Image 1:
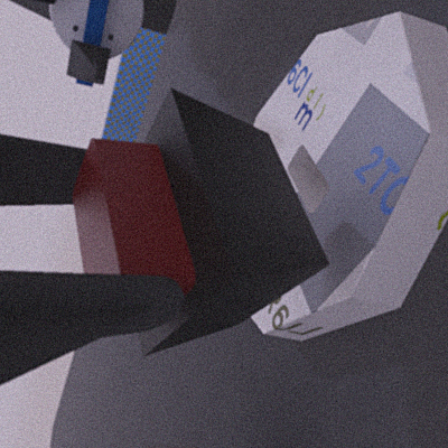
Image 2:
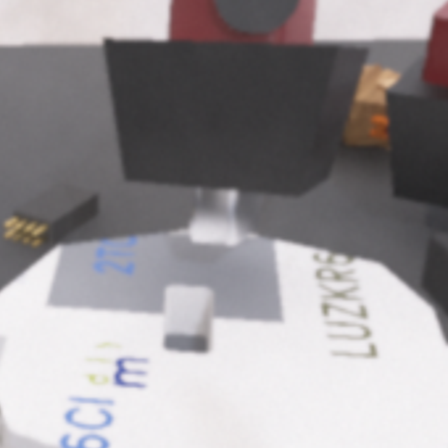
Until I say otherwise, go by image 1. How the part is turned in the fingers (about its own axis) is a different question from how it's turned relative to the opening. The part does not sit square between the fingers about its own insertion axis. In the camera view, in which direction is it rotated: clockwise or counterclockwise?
Clockwise
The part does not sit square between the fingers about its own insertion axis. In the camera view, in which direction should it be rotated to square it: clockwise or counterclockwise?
Counterclockwise
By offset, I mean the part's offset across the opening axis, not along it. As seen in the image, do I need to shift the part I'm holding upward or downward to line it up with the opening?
upward
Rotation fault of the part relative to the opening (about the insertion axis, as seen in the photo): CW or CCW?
CW
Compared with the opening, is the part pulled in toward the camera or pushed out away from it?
Pulled in
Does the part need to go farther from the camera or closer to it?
Farther from the camera, by 19.2 mm.
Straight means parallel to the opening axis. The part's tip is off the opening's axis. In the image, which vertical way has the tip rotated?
Up
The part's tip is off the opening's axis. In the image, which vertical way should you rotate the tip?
Down
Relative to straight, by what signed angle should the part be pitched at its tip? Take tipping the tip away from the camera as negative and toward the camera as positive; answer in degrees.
+14°
